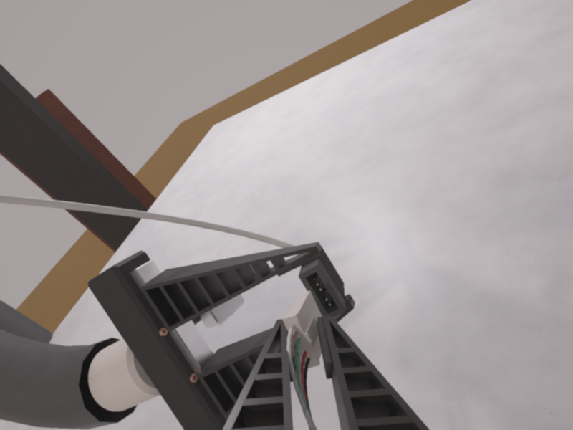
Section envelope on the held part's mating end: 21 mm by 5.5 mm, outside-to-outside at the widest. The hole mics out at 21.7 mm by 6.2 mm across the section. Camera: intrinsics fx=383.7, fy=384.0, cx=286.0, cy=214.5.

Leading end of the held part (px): [314, 312]
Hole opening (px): [322, 293]
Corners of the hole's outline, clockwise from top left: [305, 277], [316, 271], [338, 308], [327, 314]
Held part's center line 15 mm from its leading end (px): [306, 329]
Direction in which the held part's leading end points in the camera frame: [0.29, -0.24, 0.93]
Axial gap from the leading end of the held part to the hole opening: 18 mm
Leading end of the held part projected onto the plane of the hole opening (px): [316, 297]

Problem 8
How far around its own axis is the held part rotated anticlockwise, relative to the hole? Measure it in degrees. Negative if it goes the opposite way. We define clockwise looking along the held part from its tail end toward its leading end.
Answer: -7

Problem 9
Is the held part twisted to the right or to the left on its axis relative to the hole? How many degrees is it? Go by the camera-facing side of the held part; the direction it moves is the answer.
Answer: 7 deg right

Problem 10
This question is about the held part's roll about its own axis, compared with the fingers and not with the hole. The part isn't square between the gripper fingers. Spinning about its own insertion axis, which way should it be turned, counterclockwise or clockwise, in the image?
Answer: clockwise

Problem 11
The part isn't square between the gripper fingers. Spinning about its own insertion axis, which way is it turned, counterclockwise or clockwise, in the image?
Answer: counterclockwise

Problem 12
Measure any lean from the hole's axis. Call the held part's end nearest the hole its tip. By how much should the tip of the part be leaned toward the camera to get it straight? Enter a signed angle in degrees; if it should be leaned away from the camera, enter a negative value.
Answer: -6°

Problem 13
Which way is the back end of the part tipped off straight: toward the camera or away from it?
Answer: The back end is tipped away from the camera.

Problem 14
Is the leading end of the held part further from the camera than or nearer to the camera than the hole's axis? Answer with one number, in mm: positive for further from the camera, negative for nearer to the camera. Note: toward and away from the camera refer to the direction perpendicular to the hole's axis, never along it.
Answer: +3

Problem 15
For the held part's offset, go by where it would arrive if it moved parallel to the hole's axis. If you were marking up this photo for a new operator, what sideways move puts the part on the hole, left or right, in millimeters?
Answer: Right, 3 mm

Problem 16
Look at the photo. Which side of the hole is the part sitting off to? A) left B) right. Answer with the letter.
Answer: A

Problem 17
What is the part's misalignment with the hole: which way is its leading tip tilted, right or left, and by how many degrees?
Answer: Right, 9 degrees

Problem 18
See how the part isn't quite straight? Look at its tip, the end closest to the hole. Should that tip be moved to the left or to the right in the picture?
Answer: Left
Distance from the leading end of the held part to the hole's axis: 4 mm
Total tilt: 10 deg
